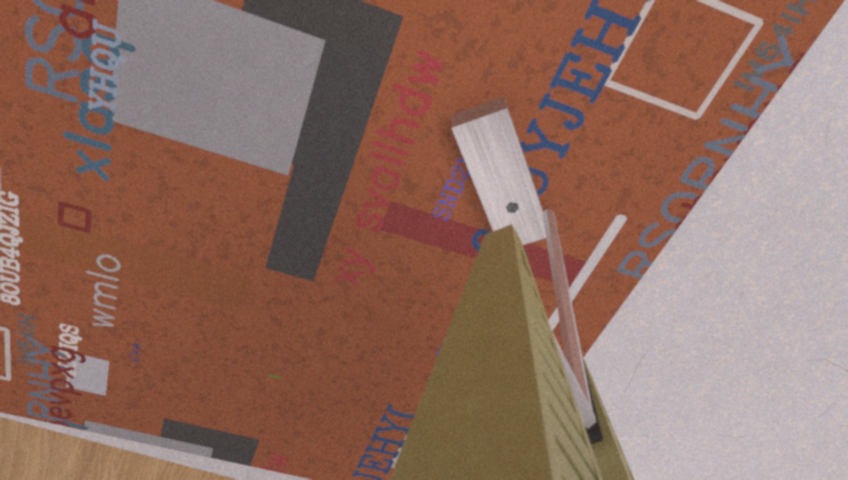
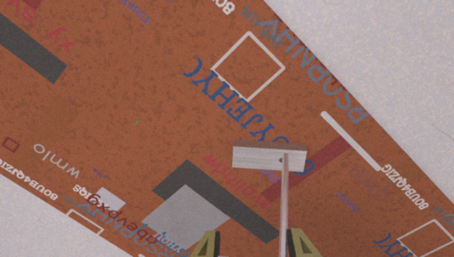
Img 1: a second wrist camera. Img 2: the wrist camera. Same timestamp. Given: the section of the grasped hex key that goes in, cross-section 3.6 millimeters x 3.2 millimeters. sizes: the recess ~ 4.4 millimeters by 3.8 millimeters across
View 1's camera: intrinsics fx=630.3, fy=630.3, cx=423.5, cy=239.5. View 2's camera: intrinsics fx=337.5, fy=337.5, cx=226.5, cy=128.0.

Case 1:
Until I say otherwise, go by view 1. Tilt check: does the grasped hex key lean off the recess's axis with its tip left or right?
Right
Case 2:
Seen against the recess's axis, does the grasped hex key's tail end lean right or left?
Left
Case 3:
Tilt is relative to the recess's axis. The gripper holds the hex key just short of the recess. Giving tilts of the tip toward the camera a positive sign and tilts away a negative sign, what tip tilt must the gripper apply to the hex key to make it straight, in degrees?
+5°
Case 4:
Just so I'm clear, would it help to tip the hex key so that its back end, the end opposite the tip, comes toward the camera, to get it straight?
No
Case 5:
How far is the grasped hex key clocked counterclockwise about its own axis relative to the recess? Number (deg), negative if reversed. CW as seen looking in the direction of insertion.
+6
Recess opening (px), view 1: [512, 207]
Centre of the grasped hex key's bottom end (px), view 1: [548, 213]
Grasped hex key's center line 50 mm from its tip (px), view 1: [567, 319]
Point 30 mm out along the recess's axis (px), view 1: [524, 267]
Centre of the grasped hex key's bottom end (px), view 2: [285, 155]
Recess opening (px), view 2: [282, 160]
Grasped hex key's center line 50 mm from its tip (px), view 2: [284, 215]
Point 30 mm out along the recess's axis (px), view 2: [286, 190]
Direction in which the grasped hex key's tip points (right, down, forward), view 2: [0.16, -0.53, 0.84]
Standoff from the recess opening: 9 mm
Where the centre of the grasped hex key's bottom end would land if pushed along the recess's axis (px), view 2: [284, 147]
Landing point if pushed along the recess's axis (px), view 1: [544, 198]
